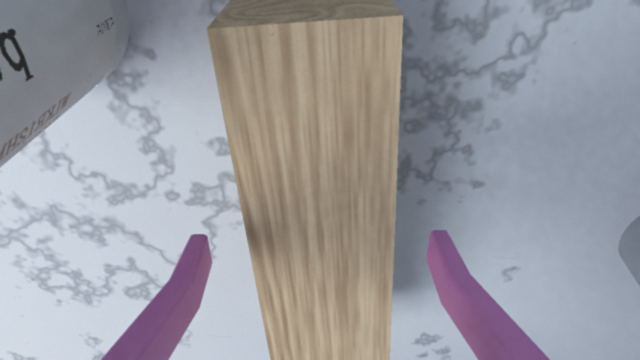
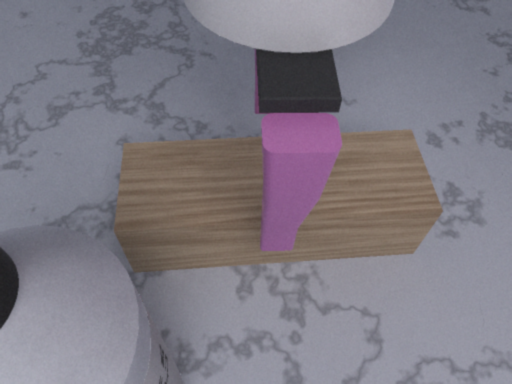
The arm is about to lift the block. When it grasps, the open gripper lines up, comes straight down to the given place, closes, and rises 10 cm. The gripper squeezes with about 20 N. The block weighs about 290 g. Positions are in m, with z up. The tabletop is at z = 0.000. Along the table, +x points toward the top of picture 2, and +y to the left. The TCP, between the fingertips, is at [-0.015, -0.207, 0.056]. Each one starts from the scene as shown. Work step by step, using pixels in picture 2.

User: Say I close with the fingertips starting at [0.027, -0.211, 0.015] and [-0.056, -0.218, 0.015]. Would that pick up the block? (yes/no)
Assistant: Open fingertips: [273, 157] and [288, 273]
Their height above the table: 0.015 m
Way in: clear.
The fingers overlap it by 0.034 m from their tips.
Width at the pads: 0.057 m
Once gripped, the pads press on it head-on.
Weight: about 290 g
Center of mass: [273, 200], 0.004 m horizontally from the middle of where it's gripped
The pads can hold that.
Answer: yes

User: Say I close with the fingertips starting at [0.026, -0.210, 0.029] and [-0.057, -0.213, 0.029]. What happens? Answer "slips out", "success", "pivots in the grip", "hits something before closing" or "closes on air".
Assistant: Open fingertips: [273, 144] and [281, 263]
Their height above the table: 0.029 m
Way in: clear.
The fingers overlap it by 0.020 m from their tips.
Width at the pads: 0.058 m
Once gripped, the pads press on it head-on.
Weight: about 290 g
Center of mass: [273, 200], 0.003 m horizontally from the middle of where it's gripped
The pads can hold that.
Answer: success

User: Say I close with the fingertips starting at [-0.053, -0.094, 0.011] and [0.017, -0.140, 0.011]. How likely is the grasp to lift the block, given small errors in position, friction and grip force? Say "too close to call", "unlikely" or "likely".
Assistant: Open fingertips: [69, 268] and [164, 172]
Their height above the table: 0.011 m
Way in: clear.
The fingers overlap it by 0.038 m from their tips.
They only catch its edge, so the first finger pushes it aside.
Answer: unlikely

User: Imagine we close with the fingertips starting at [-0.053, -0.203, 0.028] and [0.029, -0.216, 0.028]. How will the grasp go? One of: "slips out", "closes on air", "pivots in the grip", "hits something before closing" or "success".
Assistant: Open fingertips: [263, 257] and [282, 141]
Their height above the table: 0.028 m
Way in: clear.
The fingers overlap it by 0.021 m from their tips.
Width at the pads: 0.062 m
Once gripped, the pads press on it about 15° from head-on.
Weight: about 290 g
Center of mass: [273, 200], 0.002 m horizontally from the middle of where it's gripped
The pads can hold that.
Answer: success

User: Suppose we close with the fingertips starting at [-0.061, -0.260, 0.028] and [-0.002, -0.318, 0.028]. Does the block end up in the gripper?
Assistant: Open fingertips: [372, 273] and [451, 183]
Their height above the table: 0.028 m
Way in: clear.
The fingers overlap it by 0.021 m from their tips.
They meet a corner or a slope.
That's too steep for friction to hold.
Answer: No

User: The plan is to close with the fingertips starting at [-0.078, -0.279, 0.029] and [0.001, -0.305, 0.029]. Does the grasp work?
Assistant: Open fingertips: [414, 304] and [429, 178]
Their height above the table: 0.029 m
Way in: clear.
The fingers overlap it by 0.020 m from their tips.
They meet a corner or a slope.
That's too steep for friction to hold.
Answer: No.

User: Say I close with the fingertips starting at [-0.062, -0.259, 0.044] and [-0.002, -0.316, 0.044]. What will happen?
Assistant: Open fingertips: [376, 261] and [459, 167]
Their height above the table: 0.044 m
Way in: clear.
The fingers overlap it by 0.005 m from their tips.
They meet a corner or a slope.
That's too steep for friction to hold.
Answer: It slips out as the fingers close.

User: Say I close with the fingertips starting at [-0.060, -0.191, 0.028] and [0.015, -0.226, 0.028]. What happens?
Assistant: Open fingertips: [241, 270] and [299, 159]
Their height above the table: 0.028 m
Way in: a finger hits the block at [313, 140].
Answer: A finger hits the block on the way in.
